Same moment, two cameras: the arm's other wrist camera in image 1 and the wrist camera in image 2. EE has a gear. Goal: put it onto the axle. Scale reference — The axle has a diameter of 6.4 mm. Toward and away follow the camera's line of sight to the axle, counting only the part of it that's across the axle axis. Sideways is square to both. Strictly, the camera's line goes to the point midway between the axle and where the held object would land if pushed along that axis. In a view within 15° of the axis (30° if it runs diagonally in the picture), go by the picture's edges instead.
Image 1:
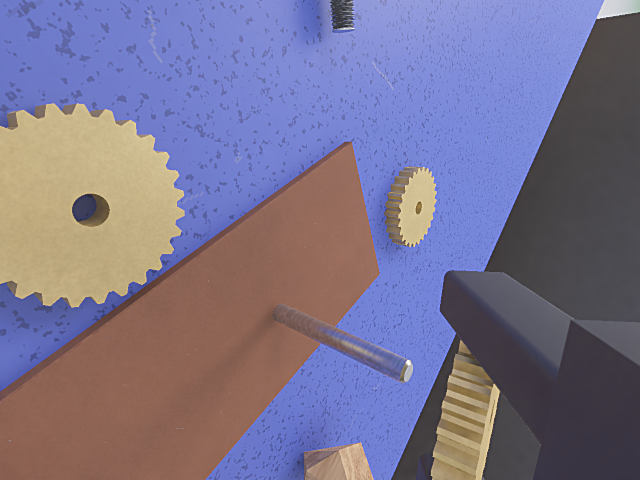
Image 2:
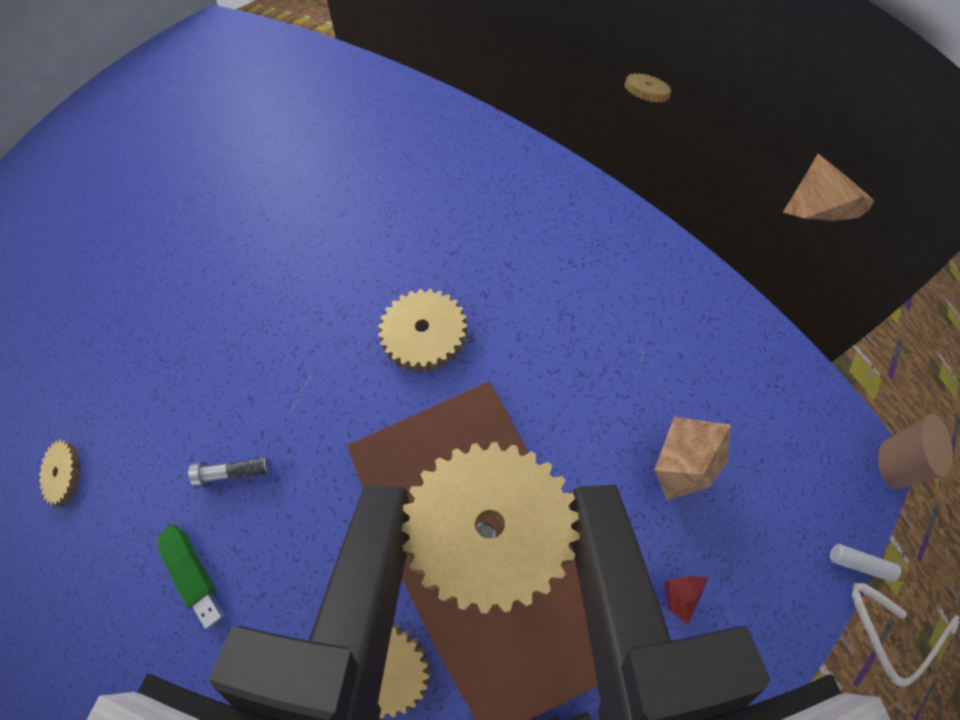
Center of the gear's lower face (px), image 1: (456, 401)
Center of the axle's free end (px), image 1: (408, 372)
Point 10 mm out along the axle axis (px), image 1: (445, 389)
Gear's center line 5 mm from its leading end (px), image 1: (478, 410)
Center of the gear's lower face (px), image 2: (490, 530)
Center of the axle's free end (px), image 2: (484, 533)
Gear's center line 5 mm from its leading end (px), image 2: (490, 526)
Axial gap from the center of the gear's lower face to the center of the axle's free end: 13.0 mm
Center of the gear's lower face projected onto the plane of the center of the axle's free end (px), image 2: (490, 533)
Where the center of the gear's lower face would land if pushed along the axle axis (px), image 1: (408, 378)
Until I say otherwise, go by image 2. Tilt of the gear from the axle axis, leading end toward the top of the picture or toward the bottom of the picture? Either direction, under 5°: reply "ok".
Down
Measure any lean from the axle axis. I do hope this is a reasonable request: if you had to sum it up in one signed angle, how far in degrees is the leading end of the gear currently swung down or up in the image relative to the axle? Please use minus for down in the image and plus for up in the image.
-9°
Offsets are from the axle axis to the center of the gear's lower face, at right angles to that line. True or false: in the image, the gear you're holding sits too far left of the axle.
False
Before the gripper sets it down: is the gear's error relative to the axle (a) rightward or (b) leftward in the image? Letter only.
a
